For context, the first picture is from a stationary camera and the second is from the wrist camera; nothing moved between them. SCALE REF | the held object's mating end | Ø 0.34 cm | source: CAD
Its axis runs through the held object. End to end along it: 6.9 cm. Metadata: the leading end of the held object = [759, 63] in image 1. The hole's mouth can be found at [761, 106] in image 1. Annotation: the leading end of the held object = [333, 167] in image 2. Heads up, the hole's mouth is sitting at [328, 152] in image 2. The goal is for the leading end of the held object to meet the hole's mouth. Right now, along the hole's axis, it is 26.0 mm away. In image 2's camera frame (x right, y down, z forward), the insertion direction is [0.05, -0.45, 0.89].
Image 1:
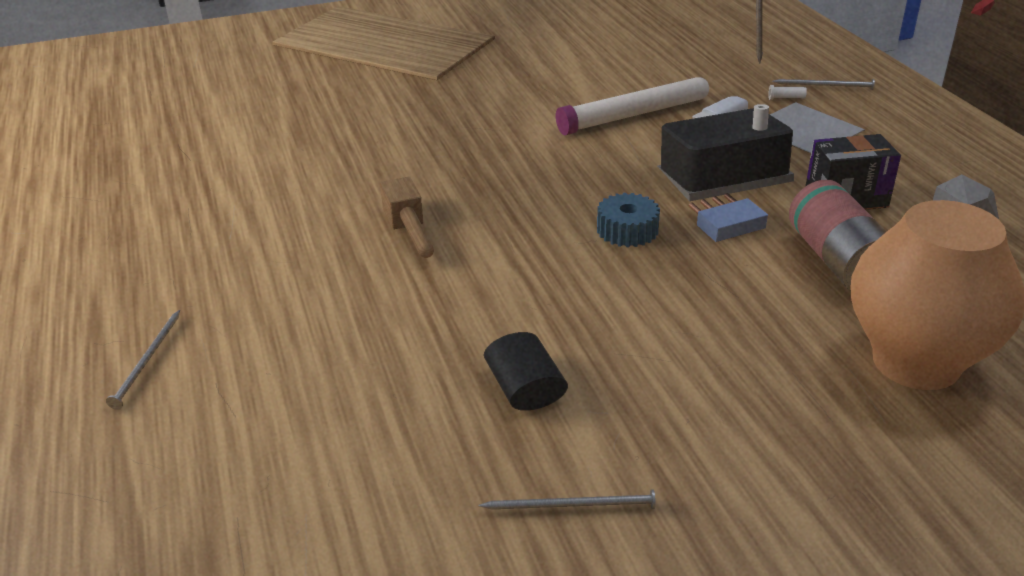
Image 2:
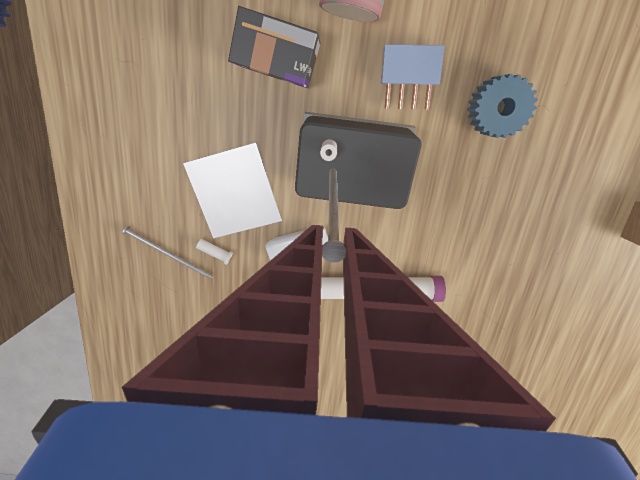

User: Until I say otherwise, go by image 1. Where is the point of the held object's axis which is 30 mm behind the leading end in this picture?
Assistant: [759, 10]
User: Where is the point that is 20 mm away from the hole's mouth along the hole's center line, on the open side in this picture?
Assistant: [764, 73]
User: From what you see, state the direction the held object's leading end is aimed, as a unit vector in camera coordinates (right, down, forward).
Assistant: [0.11, 0.89, 0.43]
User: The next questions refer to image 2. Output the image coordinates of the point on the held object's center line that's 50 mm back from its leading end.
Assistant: [333, 220]
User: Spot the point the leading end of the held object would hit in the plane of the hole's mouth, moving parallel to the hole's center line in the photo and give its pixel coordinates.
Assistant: [334, 154]
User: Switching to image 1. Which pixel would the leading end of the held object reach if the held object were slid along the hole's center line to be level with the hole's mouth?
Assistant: [756, 107]
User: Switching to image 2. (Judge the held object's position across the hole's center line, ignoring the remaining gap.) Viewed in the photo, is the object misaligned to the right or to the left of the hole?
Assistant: Right
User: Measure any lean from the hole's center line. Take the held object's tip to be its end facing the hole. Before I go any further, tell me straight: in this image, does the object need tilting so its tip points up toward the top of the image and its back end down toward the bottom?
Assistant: No
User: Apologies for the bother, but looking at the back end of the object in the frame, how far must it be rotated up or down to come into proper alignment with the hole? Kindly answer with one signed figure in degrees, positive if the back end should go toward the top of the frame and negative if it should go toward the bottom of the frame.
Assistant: +5°
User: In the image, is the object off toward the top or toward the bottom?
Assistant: Bottom
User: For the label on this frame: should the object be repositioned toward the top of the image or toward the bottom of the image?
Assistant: Top
